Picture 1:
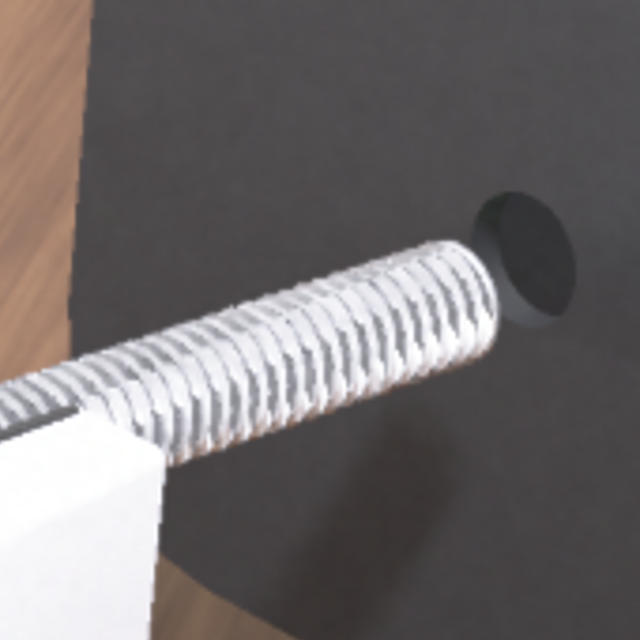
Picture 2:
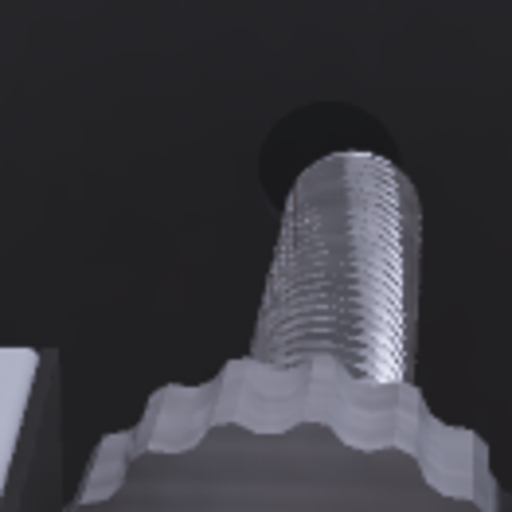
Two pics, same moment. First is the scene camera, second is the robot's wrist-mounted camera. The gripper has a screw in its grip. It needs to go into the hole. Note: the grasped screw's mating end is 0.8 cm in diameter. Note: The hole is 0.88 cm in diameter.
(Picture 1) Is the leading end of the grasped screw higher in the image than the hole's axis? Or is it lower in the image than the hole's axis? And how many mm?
Lower, 1.0 mm
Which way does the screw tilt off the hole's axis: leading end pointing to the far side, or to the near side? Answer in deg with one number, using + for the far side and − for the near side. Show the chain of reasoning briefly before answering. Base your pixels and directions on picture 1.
If it were straight, the screw would be seen about 44° from end-on
It's seen about 50° from end-on
Its back end leans 50 - 44 = 6° to the far side, so its leading end points to the near side
So: -6
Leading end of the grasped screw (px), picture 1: [458, 300]
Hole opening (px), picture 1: [522, 259]
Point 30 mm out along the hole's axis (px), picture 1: [192, 380]
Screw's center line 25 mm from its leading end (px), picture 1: [151, 404]
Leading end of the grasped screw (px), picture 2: [354, 215]
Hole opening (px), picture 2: [329, 173]
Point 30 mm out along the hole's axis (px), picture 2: [345, 345]
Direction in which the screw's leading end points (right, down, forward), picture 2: [0.12, -0.10, 0.99]
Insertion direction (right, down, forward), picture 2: [0.04, -0.07, 1.00]
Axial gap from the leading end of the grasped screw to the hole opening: 7.4 mm
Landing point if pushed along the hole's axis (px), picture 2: [349, 179]
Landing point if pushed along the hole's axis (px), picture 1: [536, 272]
